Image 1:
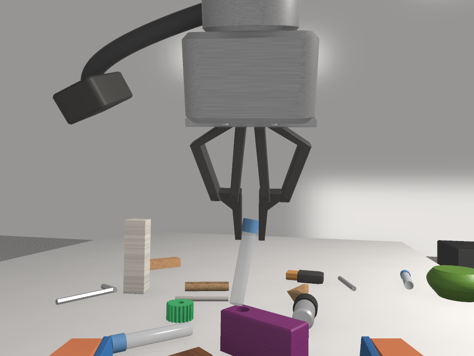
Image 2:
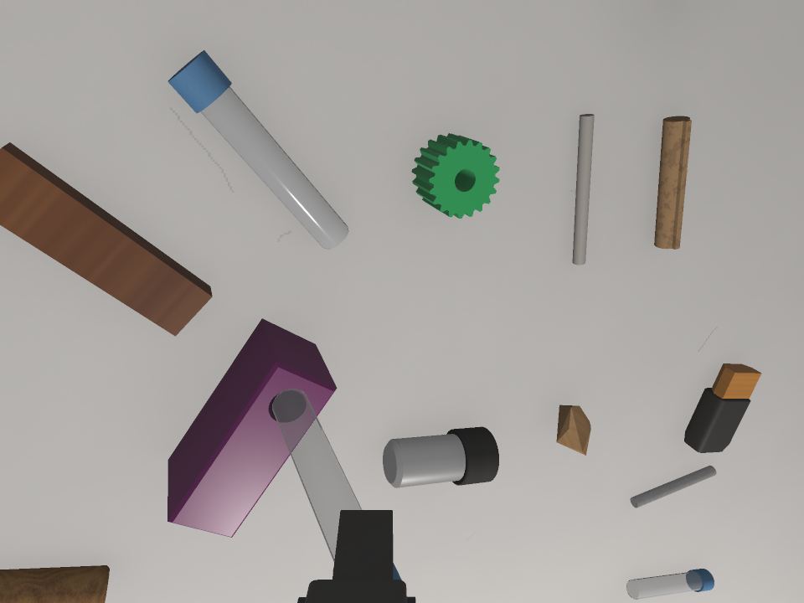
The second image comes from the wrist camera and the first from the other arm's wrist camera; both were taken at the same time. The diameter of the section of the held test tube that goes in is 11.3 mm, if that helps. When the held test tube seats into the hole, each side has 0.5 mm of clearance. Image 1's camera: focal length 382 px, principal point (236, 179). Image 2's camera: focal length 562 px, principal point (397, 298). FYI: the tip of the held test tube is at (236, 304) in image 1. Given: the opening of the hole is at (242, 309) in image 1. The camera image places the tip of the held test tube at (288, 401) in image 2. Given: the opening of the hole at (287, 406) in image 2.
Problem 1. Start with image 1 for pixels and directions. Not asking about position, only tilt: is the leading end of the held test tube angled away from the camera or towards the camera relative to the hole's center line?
towards
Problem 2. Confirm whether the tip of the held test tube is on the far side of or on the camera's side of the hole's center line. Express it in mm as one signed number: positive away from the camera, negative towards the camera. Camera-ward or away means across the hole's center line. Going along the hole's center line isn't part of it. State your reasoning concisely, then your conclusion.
Image 1: leading end at (236, 304), hole at (242, 309)
Image 2: leading end at (288, 401), hole at (287, 406)
Let g be the gap along the axis, d the offset away from image 1's camera, and s the offset to the right in image 1
s ≈ -4.8 mm
In image 1 it looks 3.9 mm out along the axis: 0.95 g + 0.3 d = 3.9
In image 2 it looks 0.9 mm across the axis (right is positive): 0.99 d - 0.12 s = 0.9
Solving: g = 4.0 mm, d = 0.3 mm
=> 0.3
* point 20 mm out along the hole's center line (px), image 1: (242, 284)
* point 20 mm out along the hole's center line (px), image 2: (299, 444)
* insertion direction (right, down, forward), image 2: [-0.35, -0.39, 0.85]
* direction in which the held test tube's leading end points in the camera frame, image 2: [-0.43, -0.52, 0.74]
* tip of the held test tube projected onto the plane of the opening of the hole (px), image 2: (286, 394)
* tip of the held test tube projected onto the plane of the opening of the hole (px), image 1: (236, 309)
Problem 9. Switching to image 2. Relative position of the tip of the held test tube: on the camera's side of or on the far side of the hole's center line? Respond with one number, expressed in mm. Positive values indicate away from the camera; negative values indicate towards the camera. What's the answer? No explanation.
-4.7
